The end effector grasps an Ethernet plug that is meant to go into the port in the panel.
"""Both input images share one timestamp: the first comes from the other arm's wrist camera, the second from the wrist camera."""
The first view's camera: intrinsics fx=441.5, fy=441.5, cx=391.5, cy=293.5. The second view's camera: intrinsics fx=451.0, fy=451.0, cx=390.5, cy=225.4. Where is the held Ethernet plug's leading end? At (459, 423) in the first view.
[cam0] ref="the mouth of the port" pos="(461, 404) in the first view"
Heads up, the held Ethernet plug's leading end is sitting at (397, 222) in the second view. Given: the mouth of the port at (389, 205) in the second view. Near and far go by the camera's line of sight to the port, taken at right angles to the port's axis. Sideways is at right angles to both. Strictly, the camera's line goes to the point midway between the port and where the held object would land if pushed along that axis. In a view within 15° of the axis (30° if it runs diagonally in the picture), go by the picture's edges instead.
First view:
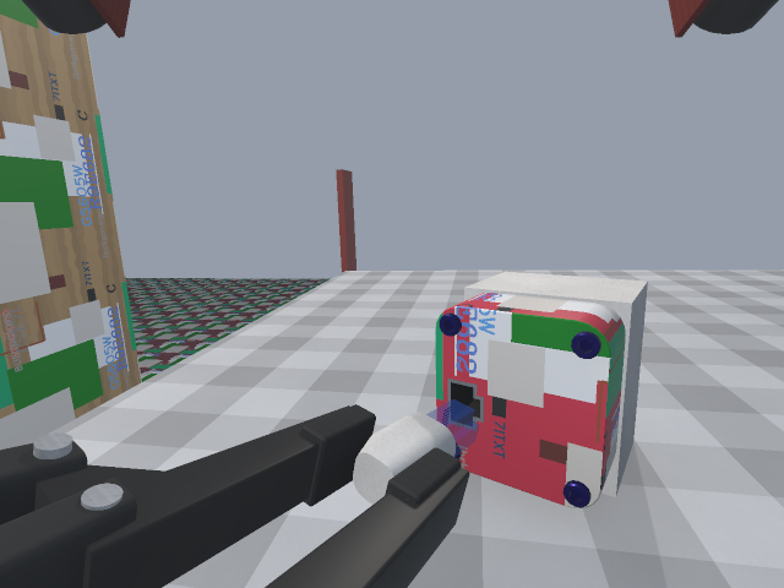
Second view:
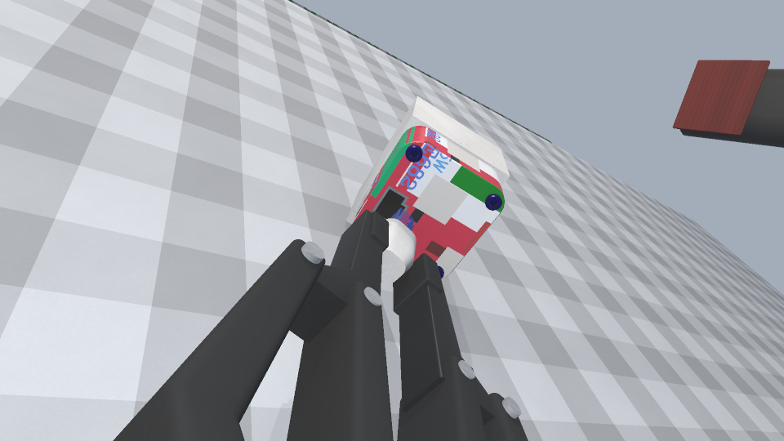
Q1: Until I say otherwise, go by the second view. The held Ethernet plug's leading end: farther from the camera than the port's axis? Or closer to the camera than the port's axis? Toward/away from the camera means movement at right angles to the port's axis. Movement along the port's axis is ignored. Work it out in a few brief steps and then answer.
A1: The second view: tip at (397, 222), port at (389, 205)
The first view: tip at (459, 423), port at (461, 404)
Let g be the gap along the axis, d the offset away from the second view's camera, and s the offset to the right in the second view
s ≈ 4.4 mm
In the second view it looks 5.8 mm out along the axis: 0.44 g + 0.9 d - 0.02 s = 5.8
In the first view it looks 3.3 mm across the axis (down is positive): 0.88 d + 0.47 s = 3.3
Solving: g = 10.5 mm, d = 1.4 mm
Answer: Farther
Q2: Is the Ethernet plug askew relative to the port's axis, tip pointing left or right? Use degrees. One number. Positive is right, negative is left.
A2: 1
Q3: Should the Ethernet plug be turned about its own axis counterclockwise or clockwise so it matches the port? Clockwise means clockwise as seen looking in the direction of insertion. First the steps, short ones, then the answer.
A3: Across its tip, its midline runs from (388, 215) to (405, 230)
Matched to the port, that would run from (387, 216) to (406, 228)
So it's rolled about 11° clockwise
Answer: Counterclockwise
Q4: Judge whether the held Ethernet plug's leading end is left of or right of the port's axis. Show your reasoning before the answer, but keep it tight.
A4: Tip at (397, 222), port at (389, 205)
Gap along the axis ≈ 10.5 mm
Pushed straight in, it lands at (399, 210)
Its miss has a component of 11.1 px right
Scale that way ≈ 2.5 px/mm
Offset = 11.1 / 2.5 = 4.4 mm
Answer: Right
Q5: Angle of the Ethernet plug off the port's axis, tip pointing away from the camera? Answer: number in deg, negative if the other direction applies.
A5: 5
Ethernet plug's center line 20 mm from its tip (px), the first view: (416, 451)
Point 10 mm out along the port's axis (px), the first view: (445, 418)
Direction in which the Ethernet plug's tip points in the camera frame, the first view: [0.62, -0.11, 0.78]
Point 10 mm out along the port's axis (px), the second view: (386, 216)
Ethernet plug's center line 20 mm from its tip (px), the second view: (391, 245)
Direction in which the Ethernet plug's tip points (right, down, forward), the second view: [0.11, -0.39, 0.91]
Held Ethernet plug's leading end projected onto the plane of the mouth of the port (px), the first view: (476, 407)
